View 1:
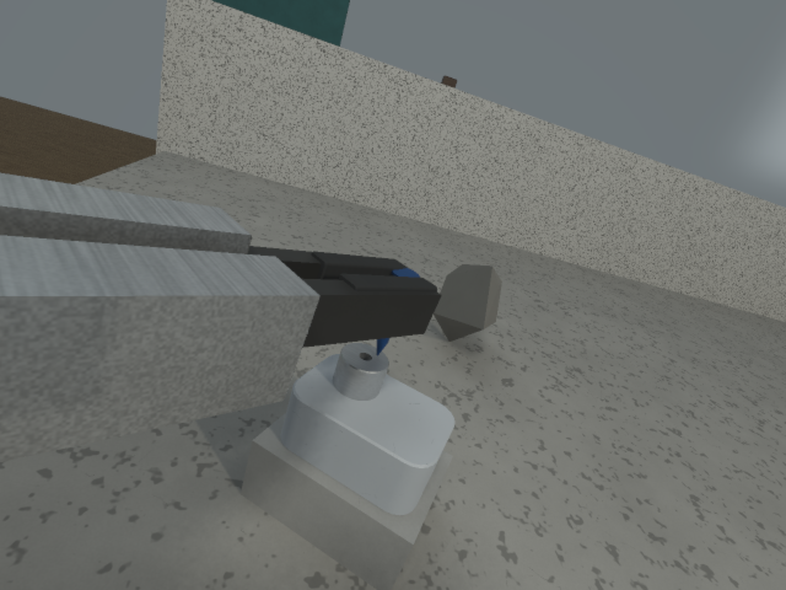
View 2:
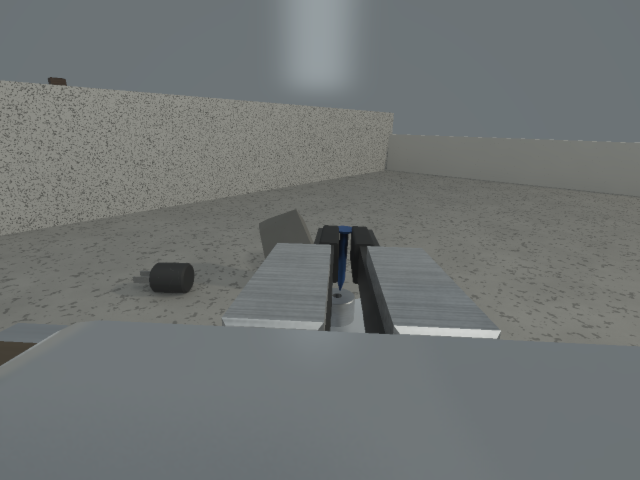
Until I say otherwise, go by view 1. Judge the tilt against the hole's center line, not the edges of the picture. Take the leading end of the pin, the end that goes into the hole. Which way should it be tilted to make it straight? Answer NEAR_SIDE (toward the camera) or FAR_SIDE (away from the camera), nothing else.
NEAR_SIDE
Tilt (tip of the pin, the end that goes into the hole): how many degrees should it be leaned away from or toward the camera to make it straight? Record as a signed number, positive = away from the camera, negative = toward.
-2°
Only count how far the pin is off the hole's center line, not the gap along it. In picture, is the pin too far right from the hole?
Yes
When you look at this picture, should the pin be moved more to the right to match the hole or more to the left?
left
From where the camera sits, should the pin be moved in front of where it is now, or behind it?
in front
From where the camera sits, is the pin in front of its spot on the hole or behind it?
behind
